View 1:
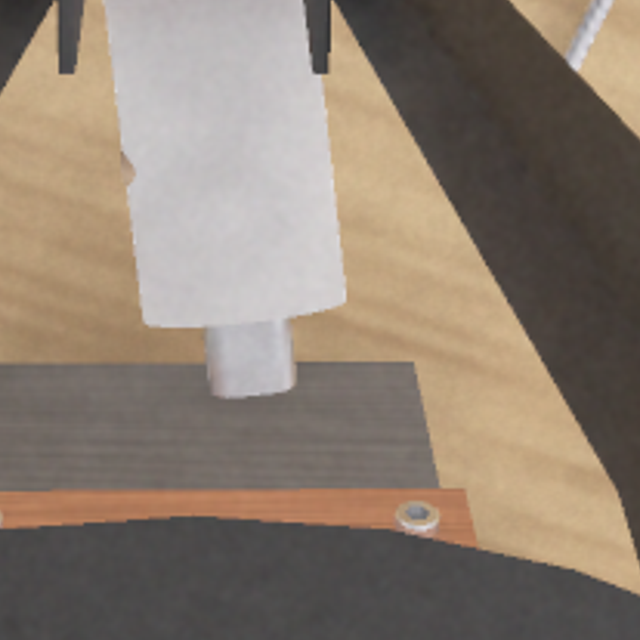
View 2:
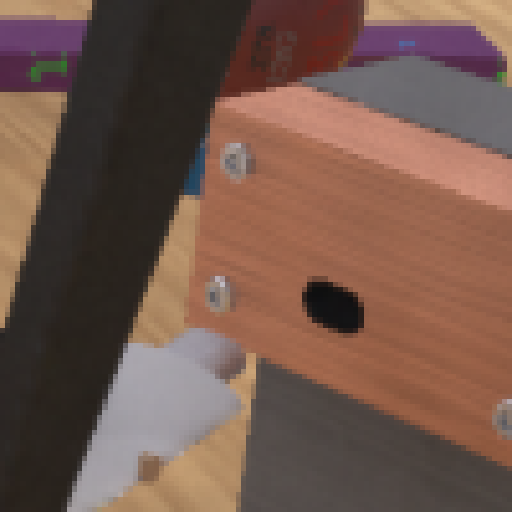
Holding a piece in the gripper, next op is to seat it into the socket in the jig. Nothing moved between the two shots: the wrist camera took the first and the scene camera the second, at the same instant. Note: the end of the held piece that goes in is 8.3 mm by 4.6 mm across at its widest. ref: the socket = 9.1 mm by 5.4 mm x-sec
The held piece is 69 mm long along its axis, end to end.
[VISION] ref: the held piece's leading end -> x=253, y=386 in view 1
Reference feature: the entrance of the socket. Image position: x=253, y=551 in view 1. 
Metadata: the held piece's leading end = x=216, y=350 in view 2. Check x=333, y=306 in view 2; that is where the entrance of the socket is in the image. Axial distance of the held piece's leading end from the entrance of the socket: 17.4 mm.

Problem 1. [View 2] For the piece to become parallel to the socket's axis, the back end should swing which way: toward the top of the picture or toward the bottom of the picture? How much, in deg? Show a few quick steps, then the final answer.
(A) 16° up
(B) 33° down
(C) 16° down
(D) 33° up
Leading end at x=216, y=350
10 mm back along its center line: x=155, y=390
If it were straight, that would be at x=148, y=367
The difference has a component of 24.4 px toward the bottom of the picture
At about 9.2 px/mm, that's 24.4 / 9.2 = 2.7 mm
Its back end leans asin(2.7 / 10) = 16° that way, so its leading end points toward the top of the picture
So: A
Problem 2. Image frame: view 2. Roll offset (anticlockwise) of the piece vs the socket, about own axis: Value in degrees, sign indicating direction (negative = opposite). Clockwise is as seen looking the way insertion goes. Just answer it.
-1
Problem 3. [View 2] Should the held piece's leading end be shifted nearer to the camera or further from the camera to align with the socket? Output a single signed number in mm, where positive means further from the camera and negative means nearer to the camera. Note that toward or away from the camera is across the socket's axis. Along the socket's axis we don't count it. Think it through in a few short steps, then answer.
View 2: leading end at x=216, y=350, socket at x=333, y=306
View 1: leading end at x=253, y=386, socket at x=253, y=551
Let g be the gap along the axis, d the offset away from view 2's camera, and s the offset downward in view 2
s ≈ 1.5 mm
In view 2 it looks 12.8 mm out along the axis: 0.71 g + 0.7 d = 12.8
In view 1 it looks -0.2 mm across the axis (right is positive): 0.85 d - 0.53 s = -0.2
Solving: g = 17.3 mm, d = 0.7 mm
So: -0.7
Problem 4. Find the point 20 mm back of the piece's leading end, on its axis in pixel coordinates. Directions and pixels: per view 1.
x=229, y=178
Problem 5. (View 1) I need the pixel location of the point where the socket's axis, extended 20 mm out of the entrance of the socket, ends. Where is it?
x=255, y=373
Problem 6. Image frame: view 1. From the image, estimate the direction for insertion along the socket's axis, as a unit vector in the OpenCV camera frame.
[0.00, 0.94, 0.34]
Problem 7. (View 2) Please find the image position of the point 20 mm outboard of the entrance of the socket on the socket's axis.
x=199, y=340
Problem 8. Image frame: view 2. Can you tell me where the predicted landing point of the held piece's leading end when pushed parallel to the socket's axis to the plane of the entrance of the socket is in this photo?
x=331, y=320
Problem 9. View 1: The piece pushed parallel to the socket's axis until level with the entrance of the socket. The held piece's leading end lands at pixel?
x=251, y=540
